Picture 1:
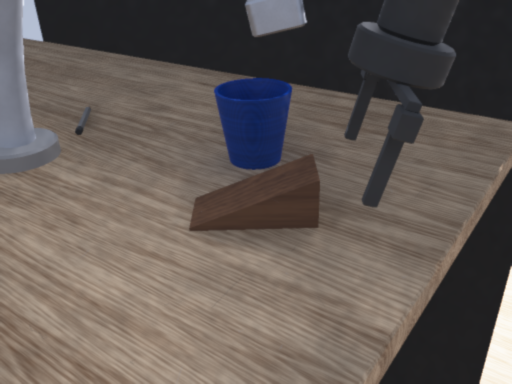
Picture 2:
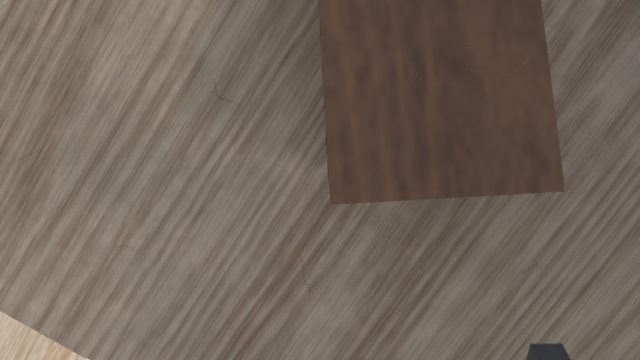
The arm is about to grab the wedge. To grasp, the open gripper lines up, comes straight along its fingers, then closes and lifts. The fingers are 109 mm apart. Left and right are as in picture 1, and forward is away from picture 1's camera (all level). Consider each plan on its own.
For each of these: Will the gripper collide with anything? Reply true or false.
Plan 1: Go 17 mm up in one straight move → false
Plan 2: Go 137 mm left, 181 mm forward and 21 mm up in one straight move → true
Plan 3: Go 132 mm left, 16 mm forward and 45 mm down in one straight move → false
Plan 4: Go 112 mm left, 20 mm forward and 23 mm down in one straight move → false
